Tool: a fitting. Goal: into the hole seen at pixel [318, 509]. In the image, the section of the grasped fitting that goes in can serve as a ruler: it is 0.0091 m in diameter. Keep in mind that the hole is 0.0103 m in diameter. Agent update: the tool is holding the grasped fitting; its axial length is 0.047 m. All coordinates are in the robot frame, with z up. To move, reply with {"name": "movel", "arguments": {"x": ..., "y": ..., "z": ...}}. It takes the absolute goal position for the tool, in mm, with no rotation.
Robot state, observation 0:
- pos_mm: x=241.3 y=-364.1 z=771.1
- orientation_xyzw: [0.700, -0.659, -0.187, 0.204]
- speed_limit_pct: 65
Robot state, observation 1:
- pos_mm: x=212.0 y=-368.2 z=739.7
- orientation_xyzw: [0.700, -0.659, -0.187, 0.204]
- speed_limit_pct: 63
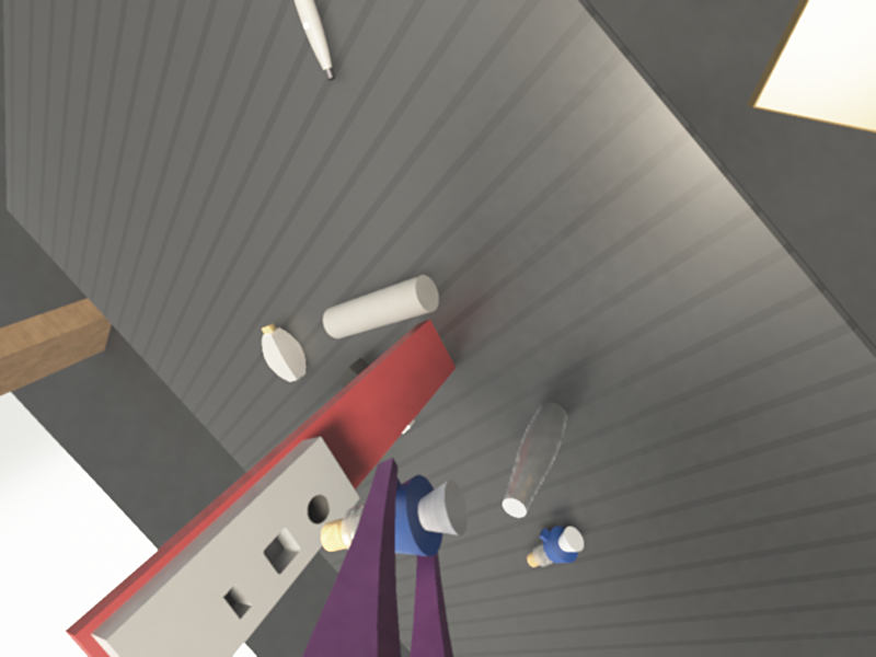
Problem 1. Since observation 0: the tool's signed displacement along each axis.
x=-29.3 y=-4.1 z=-31.4
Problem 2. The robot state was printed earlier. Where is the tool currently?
x=212.0 y=-368.2 z=739.7
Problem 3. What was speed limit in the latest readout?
63%
